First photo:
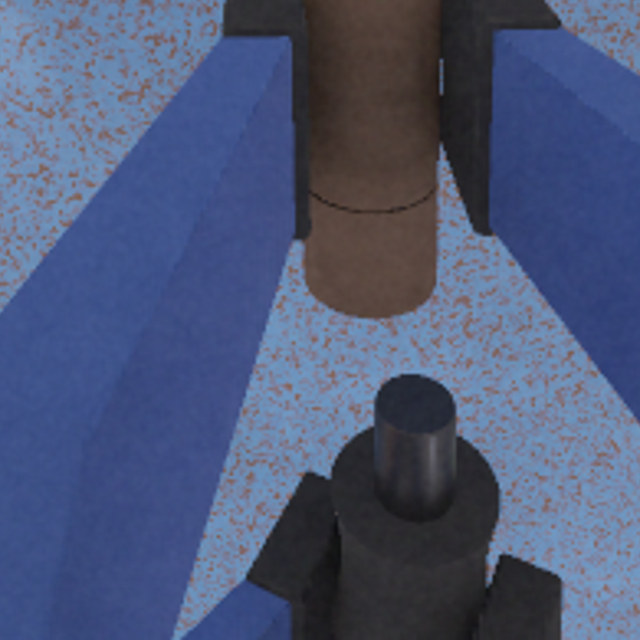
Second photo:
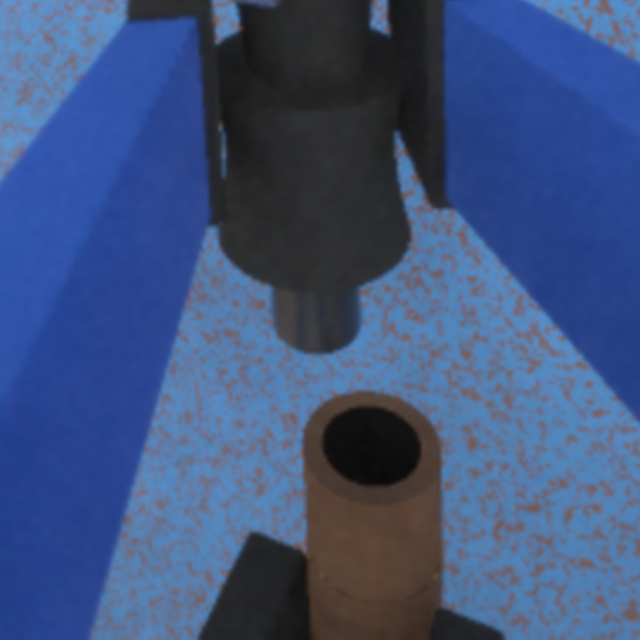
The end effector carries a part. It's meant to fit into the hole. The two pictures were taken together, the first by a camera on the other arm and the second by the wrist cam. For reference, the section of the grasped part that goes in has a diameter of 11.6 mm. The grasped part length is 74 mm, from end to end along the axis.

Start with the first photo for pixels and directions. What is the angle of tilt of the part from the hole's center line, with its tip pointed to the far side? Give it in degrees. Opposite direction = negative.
0

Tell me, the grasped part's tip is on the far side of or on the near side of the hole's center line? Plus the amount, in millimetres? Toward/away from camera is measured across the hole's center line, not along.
Near side, 1.7 mm

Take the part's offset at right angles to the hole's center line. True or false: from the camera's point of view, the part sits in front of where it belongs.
True
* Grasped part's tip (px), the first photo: [415, 402]
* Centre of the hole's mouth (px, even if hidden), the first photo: [369, 273]
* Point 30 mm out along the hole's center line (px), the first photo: [369, 453]
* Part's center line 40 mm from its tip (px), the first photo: [412, 627]
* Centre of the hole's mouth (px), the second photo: [371, 444]
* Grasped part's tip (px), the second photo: [316, 323]
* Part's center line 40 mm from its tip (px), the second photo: [305, 42]
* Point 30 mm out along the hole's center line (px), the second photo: [366, 250]
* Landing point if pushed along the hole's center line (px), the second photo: [321, 444]
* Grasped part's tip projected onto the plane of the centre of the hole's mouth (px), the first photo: [416, 284]
